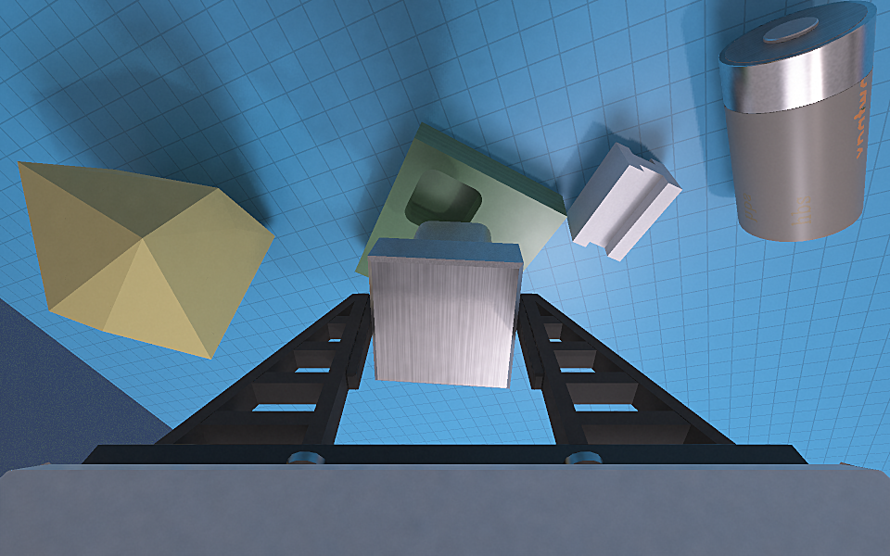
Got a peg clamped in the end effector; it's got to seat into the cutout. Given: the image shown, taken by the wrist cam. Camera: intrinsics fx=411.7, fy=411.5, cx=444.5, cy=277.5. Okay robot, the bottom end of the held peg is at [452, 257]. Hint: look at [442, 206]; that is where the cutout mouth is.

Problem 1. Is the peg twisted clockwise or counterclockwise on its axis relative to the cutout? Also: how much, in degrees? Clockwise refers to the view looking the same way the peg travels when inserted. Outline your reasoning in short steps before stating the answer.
Across its tip, its midline runs from [416, 255] to [489, 259]
Matched to the cutout, that would run from [419, 240] to [484, 273]
So it's rolled about 26° counterclockwise
=> Counterclockwise, 26 degrees
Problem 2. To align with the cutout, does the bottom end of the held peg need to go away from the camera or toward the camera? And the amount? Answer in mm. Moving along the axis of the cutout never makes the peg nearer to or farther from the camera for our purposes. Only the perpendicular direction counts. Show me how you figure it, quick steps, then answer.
Tip at [452, 257], cutout at [442, 206]
Gap along the axis ≈ 28.6 mm
Pushed straight in, it lands at [459, 214]
Its miss has a component of 4.0 px away from the camera
Scale that way ≈ 2.3 px/mm
Offset = 4.0 / 2.3 = 1.7 mm
=> Toward, 1.7 mm
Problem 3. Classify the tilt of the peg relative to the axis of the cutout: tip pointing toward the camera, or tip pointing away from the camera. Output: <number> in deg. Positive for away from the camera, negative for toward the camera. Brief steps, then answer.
If it were straight, the peg would be seen about 36° from end-on
It's seen about 22° from end-on
Its tail end leans 36 - 22 = 14° toward the camera, so its tip points away from the camera
=> +14
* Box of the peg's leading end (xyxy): [416, 220, 492, 292]
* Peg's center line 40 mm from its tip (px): [444, 318]
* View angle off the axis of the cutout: 29 degrees
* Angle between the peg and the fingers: 6 degrees
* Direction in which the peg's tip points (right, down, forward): [0.07, -0.42, 0.91]
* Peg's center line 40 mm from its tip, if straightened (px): [438, 348]
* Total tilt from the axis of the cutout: 14 degrees
